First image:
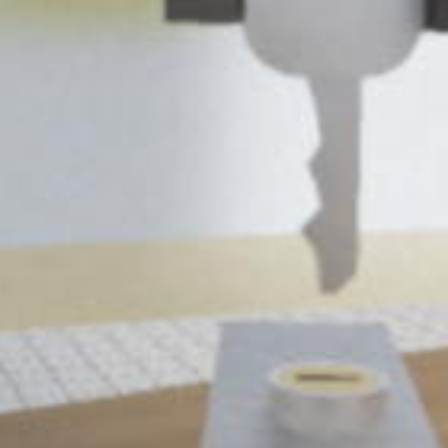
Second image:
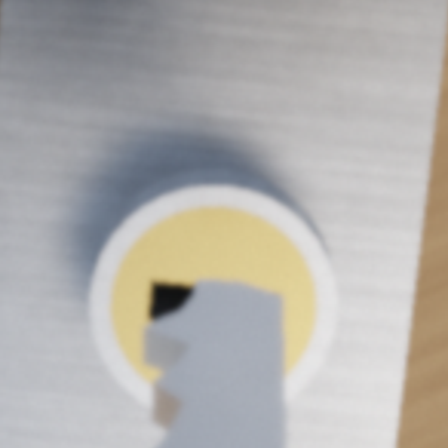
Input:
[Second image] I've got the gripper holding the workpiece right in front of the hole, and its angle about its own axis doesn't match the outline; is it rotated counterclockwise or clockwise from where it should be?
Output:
It's rotated 6.0° counterclockwise from where it should be.
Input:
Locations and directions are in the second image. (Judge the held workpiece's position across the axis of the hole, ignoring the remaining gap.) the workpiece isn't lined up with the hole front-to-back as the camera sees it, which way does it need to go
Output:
back, away from the camera
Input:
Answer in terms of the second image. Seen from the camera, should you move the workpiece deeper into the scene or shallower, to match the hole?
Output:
Deeper
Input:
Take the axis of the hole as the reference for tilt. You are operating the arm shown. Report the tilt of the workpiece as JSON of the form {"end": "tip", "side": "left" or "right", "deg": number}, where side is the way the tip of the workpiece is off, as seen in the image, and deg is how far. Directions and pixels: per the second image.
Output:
{"end": "tip", "side": "right", "deg": 1.8}
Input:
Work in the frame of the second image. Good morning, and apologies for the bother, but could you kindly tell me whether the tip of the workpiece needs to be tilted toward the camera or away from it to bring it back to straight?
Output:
Away
